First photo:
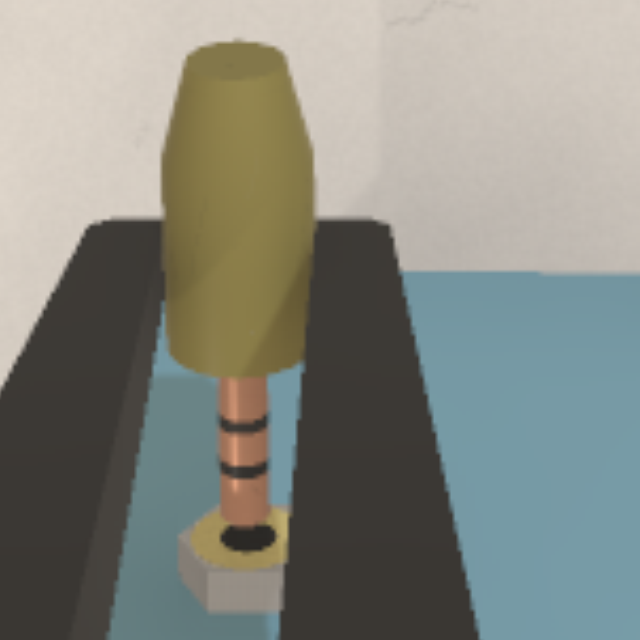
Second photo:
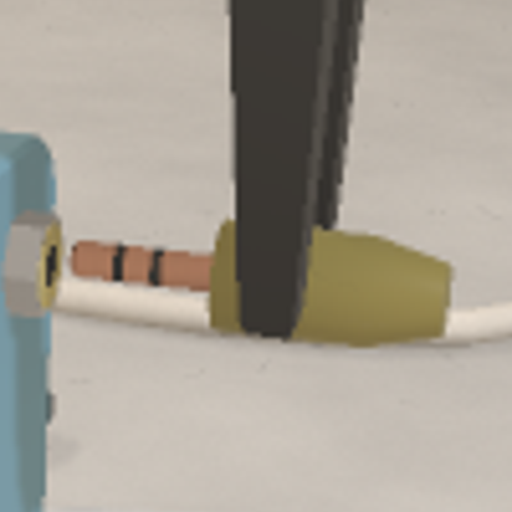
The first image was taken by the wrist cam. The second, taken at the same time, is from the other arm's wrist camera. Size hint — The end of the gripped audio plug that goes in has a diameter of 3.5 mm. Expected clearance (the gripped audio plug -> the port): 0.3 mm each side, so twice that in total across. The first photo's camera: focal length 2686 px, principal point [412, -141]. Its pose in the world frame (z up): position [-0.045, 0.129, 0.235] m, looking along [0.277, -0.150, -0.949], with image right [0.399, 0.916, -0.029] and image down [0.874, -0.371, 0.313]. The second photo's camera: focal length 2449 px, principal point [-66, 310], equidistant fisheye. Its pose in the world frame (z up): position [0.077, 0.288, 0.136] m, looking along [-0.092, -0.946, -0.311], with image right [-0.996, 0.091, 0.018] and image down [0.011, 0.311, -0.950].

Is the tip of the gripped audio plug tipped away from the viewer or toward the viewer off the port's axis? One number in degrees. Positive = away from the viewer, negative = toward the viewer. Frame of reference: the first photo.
0
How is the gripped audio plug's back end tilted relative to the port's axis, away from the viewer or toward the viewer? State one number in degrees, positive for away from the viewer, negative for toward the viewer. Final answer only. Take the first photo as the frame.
0
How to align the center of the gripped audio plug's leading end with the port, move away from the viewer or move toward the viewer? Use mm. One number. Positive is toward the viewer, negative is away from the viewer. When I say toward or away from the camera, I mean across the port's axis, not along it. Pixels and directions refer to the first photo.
-1.0
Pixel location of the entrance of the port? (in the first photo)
[248, 537]
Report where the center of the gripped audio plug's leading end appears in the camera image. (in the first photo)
[245, 518]
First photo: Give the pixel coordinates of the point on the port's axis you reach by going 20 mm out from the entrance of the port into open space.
[243, 284]
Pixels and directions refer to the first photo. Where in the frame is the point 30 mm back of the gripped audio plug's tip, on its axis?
[236, 128]
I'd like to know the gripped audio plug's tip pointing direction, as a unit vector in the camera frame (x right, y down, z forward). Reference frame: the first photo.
[0.00, 0.95, 0.31]
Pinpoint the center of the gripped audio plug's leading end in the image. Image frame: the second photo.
[73, 258]
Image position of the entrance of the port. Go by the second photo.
[50, 265]
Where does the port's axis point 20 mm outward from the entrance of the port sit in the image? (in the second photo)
[261, 290]
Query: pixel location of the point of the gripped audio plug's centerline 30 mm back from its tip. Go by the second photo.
[393, 294]
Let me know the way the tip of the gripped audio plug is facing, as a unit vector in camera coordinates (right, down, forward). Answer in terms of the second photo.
[-0.95, -0.11, 0.29]
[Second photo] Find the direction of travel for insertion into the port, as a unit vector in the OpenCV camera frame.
[-0.95, -0.11, 0.29]
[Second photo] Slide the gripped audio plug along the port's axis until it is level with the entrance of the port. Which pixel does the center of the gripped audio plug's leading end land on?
[51, 255]
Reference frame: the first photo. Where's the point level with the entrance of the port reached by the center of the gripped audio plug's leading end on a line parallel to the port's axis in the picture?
[246, 544]
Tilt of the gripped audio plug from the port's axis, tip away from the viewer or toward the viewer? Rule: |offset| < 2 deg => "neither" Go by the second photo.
neither
